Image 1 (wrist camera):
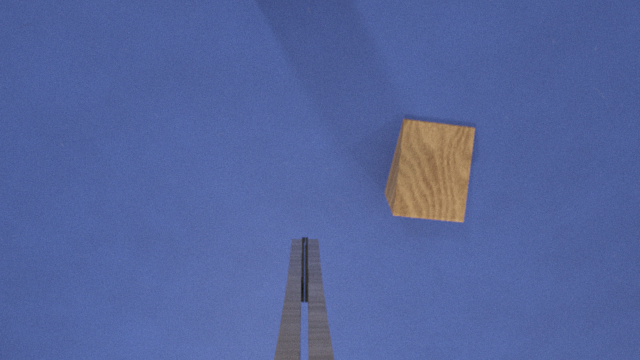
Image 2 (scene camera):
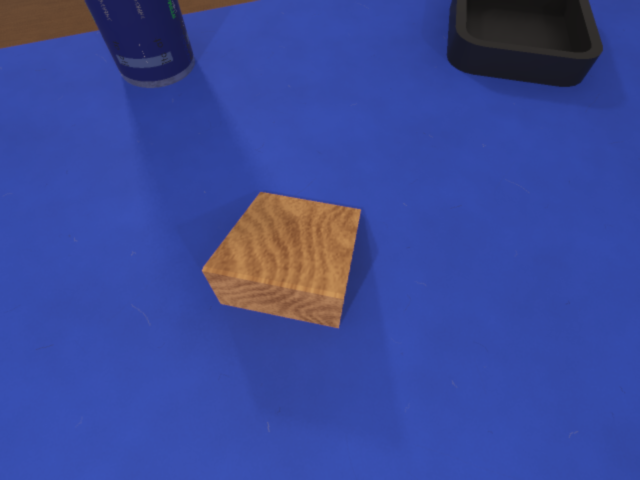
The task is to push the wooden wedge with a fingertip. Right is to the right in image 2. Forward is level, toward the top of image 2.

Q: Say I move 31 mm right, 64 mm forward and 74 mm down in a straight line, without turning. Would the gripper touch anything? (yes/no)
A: no
